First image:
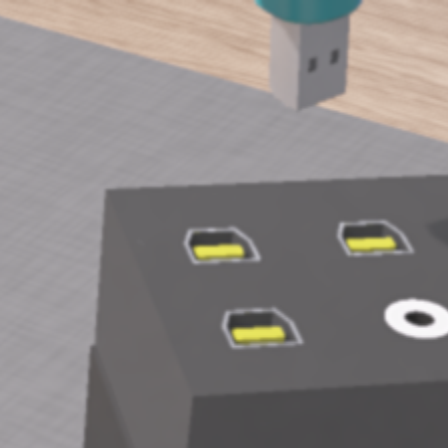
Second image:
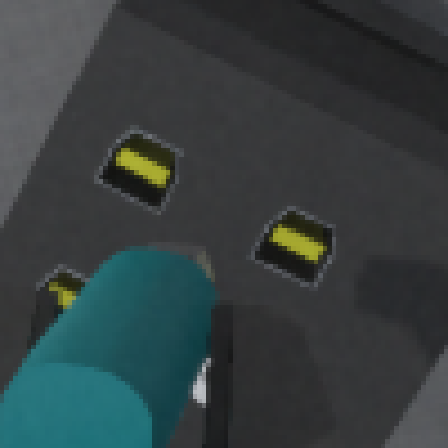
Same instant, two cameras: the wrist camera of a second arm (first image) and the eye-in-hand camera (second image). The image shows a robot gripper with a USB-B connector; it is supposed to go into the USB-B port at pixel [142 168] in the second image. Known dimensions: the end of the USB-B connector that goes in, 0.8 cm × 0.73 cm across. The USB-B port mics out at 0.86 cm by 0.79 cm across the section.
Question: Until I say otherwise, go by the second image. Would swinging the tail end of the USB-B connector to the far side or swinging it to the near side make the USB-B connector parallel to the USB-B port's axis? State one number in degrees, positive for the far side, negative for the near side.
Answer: 1
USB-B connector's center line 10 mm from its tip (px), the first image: [306, 17]
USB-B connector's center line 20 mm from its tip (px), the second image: [137, 338]
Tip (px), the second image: [175, 274]
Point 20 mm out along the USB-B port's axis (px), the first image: [235, 105]
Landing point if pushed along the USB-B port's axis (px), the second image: [193, 213]
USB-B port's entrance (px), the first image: [219, 245]

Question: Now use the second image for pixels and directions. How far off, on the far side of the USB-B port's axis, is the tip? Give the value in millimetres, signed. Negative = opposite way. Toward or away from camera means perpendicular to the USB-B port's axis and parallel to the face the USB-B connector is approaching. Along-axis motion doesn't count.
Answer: 3.3

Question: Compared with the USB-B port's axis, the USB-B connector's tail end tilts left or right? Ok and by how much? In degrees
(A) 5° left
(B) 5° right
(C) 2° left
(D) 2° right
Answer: A

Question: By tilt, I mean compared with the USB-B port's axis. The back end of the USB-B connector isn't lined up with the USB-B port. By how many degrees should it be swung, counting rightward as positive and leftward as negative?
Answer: +5°
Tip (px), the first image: [303, 93]
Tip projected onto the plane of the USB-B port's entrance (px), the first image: [282, 250]

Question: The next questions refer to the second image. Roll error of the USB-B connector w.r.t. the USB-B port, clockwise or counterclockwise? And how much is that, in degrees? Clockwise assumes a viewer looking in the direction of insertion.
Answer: 23° counterclockwise

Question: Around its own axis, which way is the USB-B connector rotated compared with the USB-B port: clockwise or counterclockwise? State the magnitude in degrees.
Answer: 23° counterclockwise
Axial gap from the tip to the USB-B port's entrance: 22.4 mm

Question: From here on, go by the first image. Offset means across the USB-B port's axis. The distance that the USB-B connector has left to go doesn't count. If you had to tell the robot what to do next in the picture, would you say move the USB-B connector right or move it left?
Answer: I'd say move it left.
